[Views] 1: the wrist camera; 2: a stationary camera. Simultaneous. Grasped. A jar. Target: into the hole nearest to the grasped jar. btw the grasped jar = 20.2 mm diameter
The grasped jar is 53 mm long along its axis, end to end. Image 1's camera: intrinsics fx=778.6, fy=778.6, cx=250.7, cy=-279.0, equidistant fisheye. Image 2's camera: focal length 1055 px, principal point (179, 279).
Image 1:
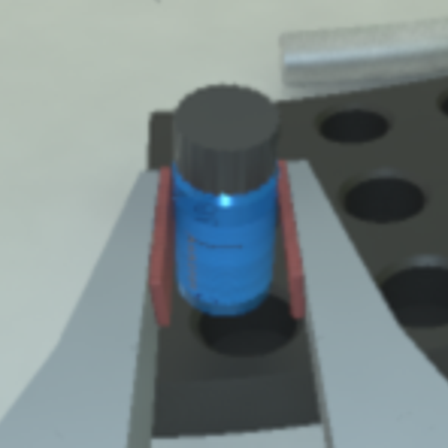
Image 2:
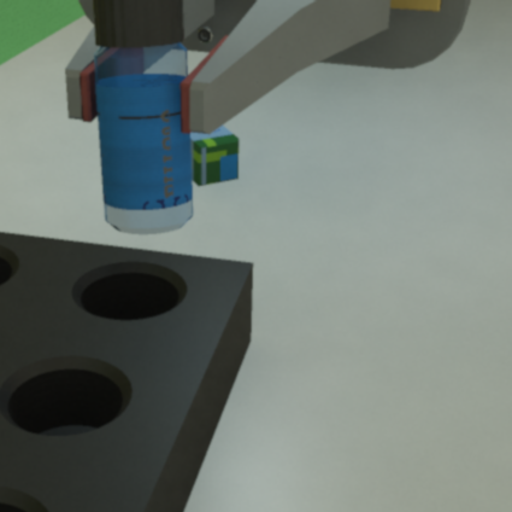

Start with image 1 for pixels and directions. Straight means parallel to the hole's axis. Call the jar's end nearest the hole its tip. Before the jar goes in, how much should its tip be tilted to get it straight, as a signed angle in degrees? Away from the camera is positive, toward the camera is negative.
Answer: -10°
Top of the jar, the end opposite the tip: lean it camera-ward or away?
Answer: Away
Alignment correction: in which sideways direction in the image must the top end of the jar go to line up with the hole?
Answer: Left
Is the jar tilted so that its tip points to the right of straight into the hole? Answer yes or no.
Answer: no
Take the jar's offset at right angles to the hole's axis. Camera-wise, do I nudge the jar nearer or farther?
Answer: farther
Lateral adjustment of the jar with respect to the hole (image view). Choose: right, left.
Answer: Right
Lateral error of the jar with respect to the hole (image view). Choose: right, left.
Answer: Left
